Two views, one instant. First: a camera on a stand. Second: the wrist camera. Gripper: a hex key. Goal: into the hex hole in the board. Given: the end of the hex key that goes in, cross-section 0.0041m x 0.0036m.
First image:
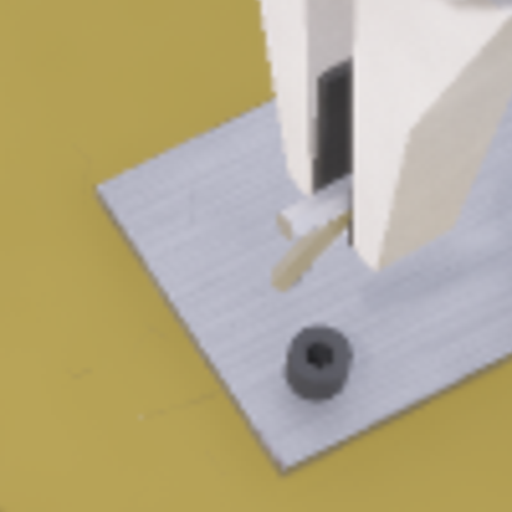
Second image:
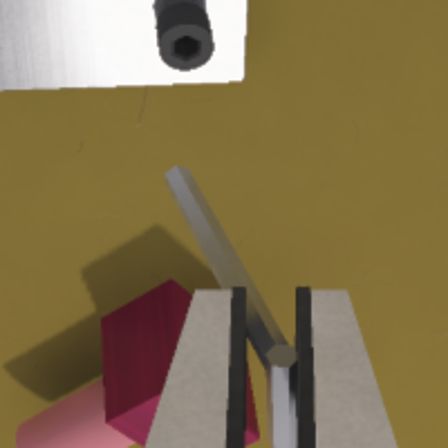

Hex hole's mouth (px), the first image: (320,353)
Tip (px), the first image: (282,279)
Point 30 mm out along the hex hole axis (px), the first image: (343,251)
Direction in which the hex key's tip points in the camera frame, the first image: [-0.17, 0.25, 0.95]
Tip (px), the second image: (176,175)
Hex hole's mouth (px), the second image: (186,48)
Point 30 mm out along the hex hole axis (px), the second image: (205,176)
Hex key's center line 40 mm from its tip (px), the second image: (280,363)
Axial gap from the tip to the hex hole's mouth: 22 mm
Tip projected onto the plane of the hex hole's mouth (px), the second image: (165,82)
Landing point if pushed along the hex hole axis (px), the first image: (268,354)

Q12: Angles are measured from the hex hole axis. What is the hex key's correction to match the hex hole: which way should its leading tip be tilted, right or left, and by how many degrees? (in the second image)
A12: Right, 14 degrees

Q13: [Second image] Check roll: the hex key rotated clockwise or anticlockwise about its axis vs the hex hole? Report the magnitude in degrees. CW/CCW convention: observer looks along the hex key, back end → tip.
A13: Anticlockwise, 3°

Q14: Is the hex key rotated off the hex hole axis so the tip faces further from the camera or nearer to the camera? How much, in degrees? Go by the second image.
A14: Further, 4°

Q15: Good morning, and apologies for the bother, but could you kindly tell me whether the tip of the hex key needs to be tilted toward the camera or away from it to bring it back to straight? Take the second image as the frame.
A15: Toward

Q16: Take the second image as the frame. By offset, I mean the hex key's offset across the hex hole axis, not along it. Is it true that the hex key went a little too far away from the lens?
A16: Yes

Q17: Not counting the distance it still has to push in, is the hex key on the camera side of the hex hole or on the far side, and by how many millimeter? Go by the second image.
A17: On the far side, 6 mm.
